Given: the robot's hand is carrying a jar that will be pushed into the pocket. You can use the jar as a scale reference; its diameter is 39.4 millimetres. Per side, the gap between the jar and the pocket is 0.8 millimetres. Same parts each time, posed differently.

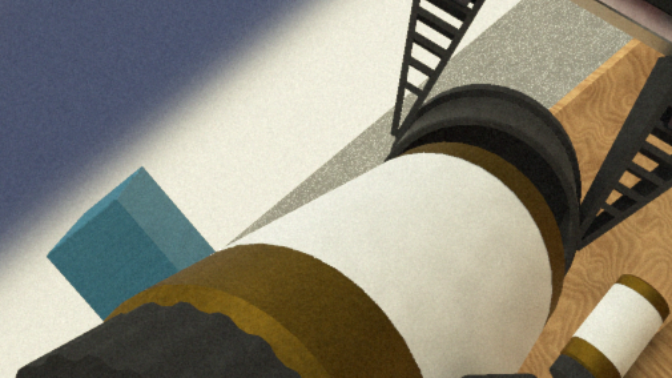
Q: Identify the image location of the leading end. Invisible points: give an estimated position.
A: (460, 245)
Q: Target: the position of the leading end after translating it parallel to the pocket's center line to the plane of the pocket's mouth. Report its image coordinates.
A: (470, 209)

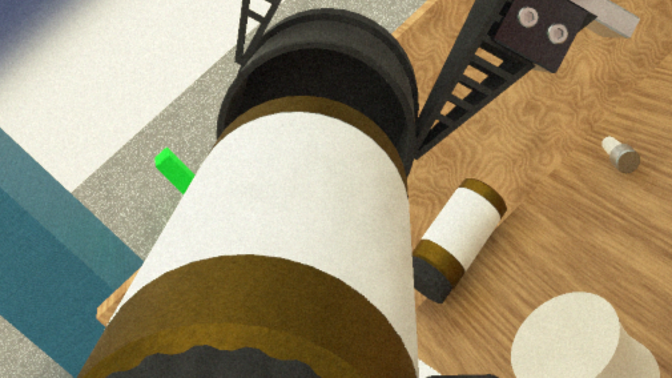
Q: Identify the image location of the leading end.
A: (305, 189)
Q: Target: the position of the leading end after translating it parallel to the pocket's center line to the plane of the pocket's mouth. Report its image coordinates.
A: (316, 150)

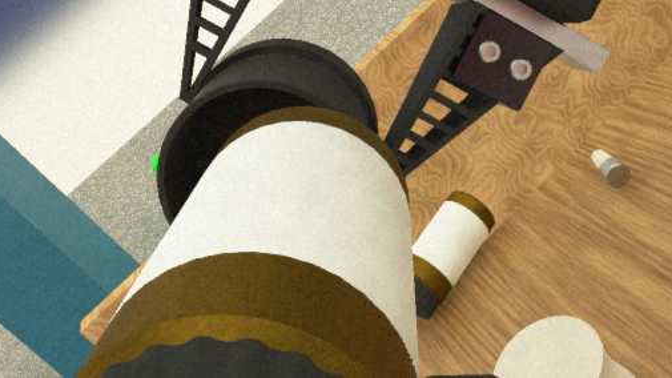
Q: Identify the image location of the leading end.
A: (307, 201)
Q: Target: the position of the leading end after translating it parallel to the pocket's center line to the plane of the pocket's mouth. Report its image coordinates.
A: (312, 181)

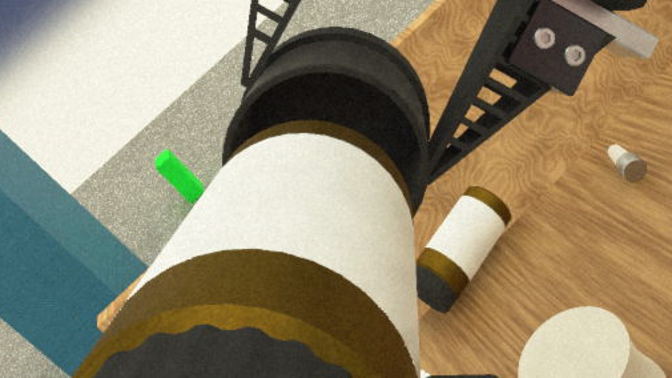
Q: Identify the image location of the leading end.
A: (311, 216)
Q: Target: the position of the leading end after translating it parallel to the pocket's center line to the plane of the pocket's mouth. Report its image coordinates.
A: (319, 185)

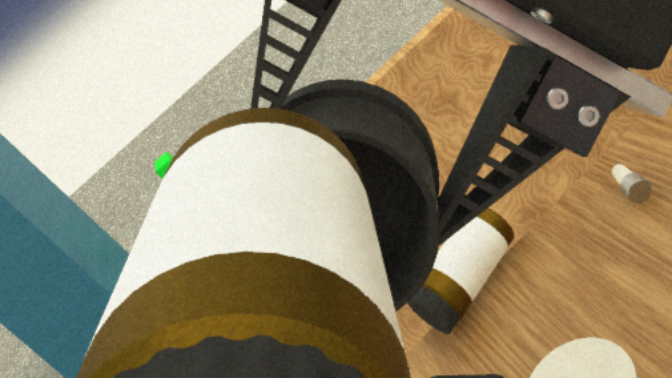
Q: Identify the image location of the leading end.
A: (264, 202)
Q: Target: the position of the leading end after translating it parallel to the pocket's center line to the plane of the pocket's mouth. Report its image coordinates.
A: (271, 184)

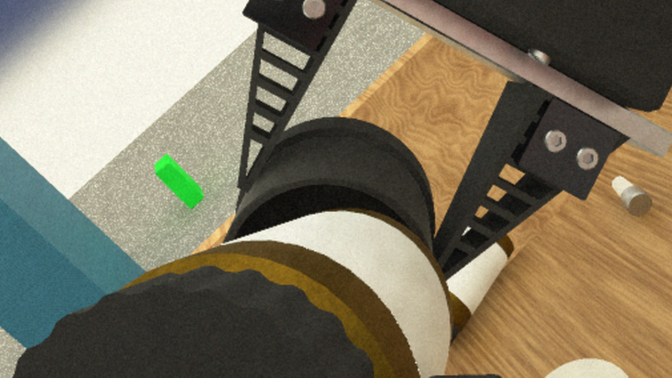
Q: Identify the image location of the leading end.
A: (350, 312)
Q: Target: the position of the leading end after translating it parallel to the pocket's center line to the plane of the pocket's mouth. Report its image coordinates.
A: (352, 289)

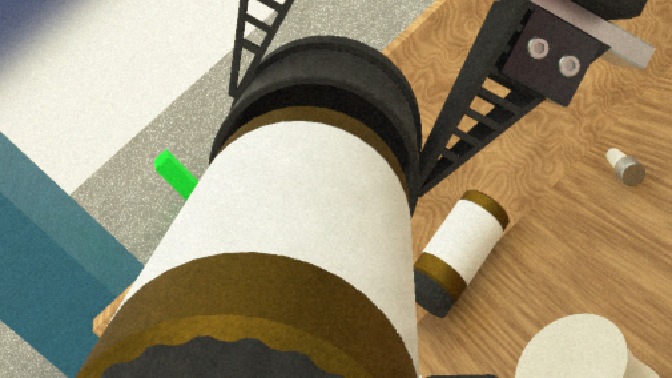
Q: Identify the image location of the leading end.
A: (307, 201)
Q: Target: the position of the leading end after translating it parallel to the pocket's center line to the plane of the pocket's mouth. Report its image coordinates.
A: (313, 179)

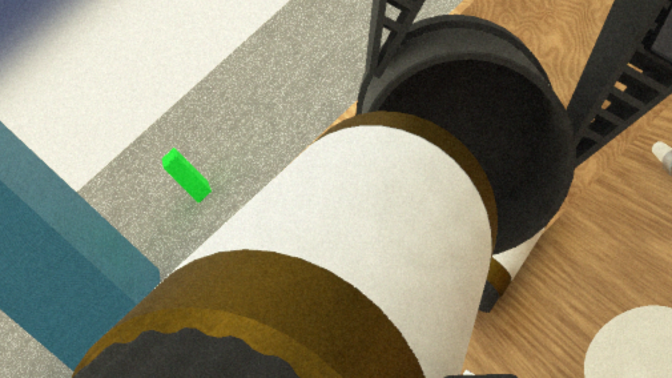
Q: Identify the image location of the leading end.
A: (394, 208)
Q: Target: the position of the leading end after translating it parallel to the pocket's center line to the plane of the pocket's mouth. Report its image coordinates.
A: (394, 184)
